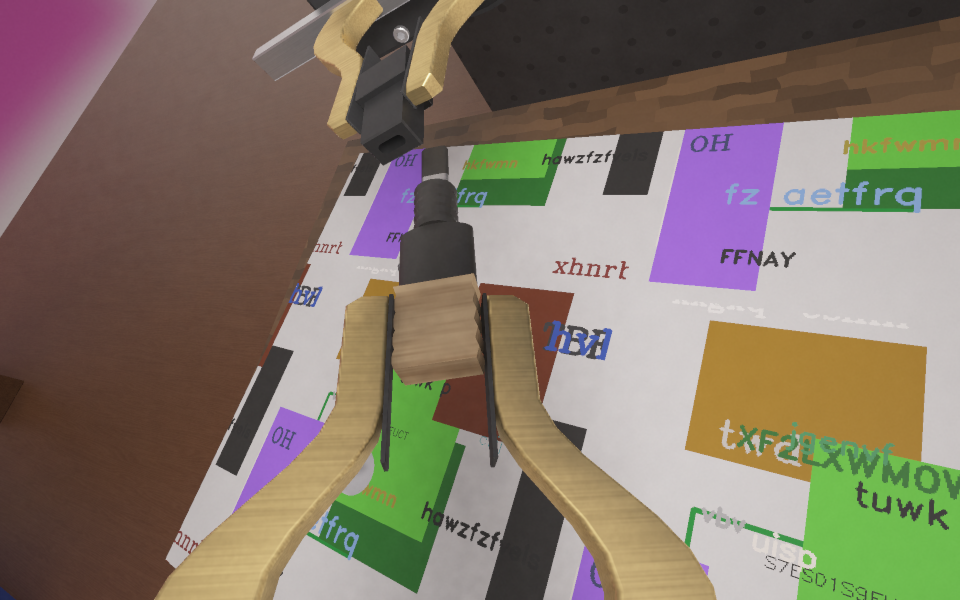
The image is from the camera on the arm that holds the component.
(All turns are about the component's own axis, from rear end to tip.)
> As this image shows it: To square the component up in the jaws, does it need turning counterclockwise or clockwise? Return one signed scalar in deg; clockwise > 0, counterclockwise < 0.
14

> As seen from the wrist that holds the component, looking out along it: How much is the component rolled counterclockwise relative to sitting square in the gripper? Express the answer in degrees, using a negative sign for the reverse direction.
14

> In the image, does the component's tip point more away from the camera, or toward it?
away

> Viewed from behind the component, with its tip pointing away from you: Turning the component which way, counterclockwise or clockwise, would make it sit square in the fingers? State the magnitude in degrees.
14° clockwise

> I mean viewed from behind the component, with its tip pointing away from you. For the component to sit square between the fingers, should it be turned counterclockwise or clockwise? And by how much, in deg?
14° clockwise
